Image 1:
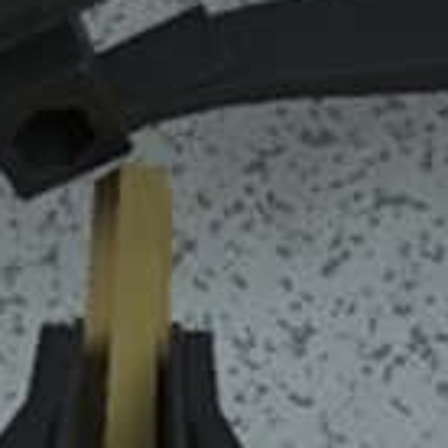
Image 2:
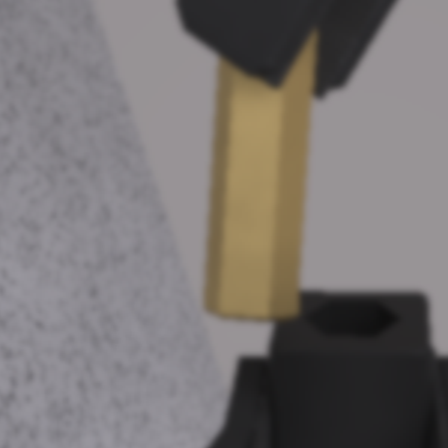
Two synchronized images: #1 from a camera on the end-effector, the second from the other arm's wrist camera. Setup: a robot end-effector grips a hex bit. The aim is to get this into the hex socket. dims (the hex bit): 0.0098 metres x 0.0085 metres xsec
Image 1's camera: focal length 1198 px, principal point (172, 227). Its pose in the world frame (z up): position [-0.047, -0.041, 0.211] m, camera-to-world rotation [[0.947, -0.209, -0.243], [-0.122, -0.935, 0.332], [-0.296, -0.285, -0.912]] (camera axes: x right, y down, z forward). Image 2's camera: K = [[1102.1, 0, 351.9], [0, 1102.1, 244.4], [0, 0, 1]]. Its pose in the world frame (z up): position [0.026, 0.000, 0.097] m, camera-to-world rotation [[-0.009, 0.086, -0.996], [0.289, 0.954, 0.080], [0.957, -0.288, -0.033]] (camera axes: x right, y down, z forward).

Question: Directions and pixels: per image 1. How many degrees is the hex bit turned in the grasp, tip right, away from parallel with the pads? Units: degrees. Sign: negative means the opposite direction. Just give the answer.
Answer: 0
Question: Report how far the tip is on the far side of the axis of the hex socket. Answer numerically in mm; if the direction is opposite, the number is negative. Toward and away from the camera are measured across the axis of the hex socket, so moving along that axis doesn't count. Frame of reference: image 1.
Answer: 9.5
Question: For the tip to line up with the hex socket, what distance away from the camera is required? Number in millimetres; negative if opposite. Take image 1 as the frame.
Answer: -9.5
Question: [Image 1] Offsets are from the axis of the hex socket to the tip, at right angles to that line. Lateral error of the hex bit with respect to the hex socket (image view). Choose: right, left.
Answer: Right
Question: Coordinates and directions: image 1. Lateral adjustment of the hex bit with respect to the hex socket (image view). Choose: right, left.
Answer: Left
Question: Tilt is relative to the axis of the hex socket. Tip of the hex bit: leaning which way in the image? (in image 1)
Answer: Right
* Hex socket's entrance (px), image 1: (54, 137)
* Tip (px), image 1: (134, 184)
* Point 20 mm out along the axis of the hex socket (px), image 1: (97, 264)
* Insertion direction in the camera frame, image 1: [-0.29, -0.72, 0.63]
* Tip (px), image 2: (249, 316)
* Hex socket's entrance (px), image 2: (352, 317)
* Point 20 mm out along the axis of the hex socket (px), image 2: (352, 137)
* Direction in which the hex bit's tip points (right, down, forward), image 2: [-0.07, 1.00, 0.06]
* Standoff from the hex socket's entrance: 2.7 mm
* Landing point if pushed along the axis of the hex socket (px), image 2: (250, 340)
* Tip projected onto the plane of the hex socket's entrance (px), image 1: (128, 168)
